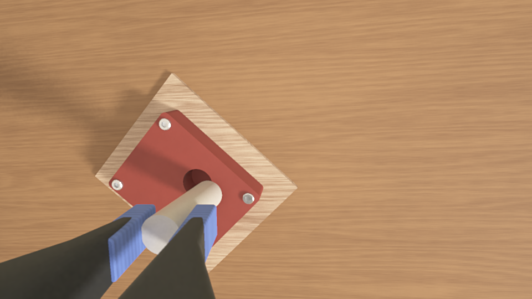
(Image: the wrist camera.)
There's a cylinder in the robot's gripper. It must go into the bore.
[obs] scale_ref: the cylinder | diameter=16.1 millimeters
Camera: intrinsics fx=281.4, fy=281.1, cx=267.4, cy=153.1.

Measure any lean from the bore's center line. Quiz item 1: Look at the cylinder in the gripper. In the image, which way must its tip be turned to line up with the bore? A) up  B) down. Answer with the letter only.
A
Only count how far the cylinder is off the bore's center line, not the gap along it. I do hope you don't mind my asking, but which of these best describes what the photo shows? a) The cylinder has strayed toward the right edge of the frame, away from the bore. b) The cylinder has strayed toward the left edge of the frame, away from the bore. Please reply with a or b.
a
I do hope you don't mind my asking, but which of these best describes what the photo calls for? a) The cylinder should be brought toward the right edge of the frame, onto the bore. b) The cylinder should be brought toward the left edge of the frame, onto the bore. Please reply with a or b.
b
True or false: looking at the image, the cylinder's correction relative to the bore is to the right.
False
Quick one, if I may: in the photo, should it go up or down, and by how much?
Up, 5.2 mm
